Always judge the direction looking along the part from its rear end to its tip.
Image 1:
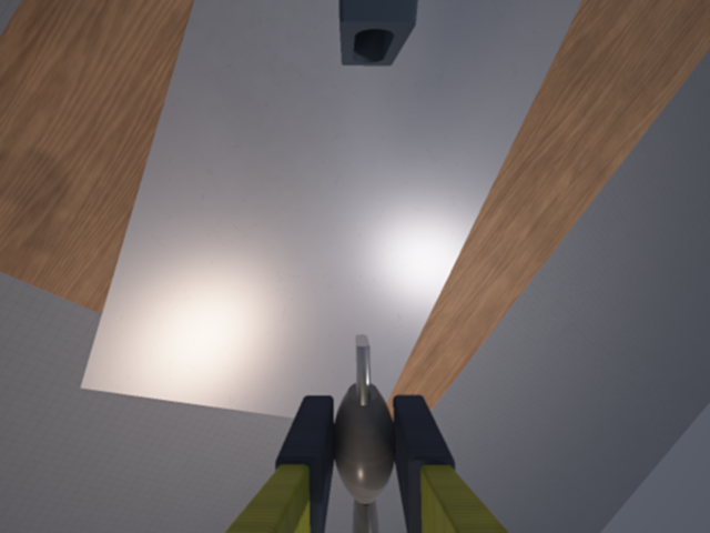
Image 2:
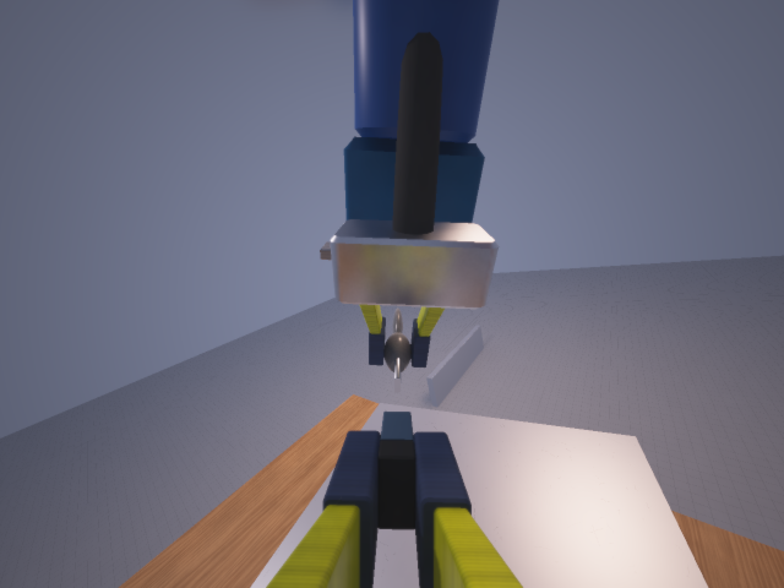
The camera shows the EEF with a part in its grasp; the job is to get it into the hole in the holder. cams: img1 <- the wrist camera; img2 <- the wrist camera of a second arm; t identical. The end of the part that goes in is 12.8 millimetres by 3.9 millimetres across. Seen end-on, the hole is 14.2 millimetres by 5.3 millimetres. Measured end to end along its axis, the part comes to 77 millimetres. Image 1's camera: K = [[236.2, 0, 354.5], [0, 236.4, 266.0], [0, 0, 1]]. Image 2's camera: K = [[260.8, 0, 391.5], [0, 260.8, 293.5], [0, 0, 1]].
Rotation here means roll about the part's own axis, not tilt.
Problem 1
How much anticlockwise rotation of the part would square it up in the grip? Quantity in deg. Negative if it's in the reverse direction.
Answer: 3

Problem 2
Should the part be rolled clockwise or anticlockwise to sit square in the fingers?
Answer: anticlockwise
